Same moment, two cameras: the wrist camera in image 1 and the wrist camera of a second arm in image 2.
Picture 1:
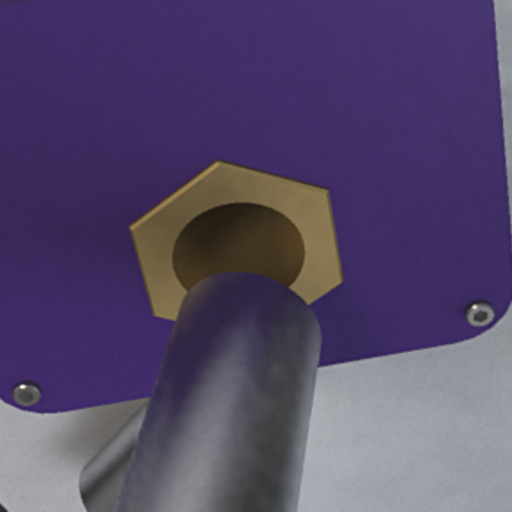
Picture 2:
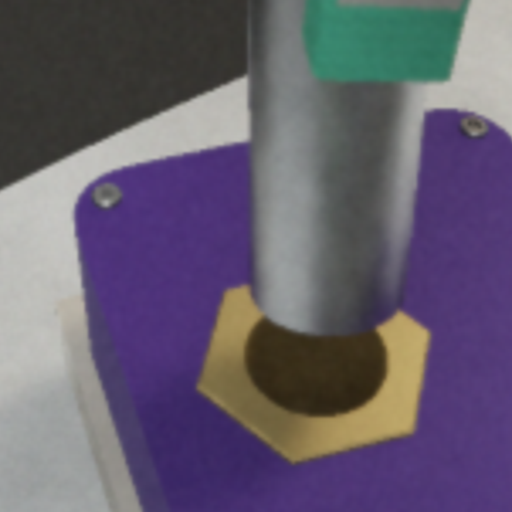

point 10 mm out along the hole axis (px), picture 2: (324, 307)
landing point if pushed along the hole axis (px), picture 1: (238, 256)
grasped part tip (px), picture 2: (327, 288)
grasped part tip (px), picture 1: (248, 329)
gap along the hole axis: 13.5 mm
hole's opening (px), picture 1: (238, 256)
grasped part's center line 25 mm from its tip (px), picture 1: (207, 505)
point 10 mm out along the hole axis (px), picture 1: (246, 309)
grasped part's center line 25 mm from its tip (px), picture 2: (336, 94)
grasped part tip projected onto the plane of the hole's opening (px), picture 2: (316, 356)
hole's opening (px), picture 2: (316, 356)

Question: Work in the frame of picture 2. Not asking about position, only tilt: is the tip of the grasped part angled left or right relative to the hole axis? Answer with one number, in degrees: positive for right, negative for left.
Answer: 5

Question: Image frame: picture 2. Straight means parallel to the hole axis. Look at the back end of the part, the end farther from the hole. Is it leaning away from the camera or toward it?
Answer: Away

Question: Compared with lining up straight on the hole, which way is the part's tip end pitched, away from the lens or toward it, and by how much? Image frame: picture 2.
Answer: Toward the lens, 15°
